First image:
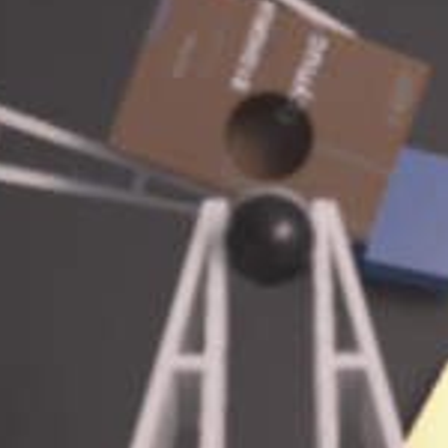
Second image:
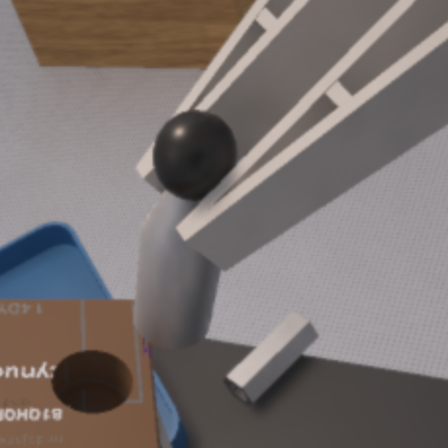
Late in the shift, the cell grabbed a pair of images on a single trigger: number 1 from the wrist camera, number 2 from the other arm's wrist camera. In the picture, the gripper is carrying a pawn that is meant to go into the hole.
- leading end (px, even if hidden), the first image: (270, 229)
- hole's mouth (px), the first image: (269, 136)
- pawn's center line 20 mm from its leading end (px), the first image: (270, 235)
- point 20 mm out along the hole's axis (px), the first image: (269, 131)
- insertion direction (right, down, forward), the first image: [-0.10, -0.07, 0.99]
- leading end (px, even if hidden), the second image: (171, 322)
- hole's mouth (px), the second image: (92, 380)
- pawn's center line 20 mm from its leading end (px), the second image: (185, 223)
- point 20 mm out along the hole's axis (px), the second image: (94, 293)
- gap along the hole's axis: 8.9 mm
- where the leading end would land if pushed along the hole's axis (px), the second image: (166, 358)
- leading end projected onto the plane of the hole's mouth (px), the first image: (270, 226)
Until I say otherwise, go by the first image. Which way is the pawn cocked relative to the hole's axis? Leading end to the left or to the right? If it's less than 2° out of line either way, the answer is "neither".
neither
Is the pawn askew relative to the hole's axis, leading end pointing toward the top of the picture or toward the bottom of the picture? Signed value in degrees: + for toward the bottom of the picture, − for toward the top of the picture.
0
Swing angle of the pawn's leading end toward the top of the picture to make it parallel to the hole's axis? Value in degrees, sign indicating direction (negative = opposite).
0
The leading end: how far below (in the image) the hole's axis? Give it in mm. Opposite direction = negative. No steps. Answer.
13.6
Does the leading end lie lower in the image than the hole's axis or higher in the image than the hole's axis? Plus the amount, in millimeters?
13.6 mm lower
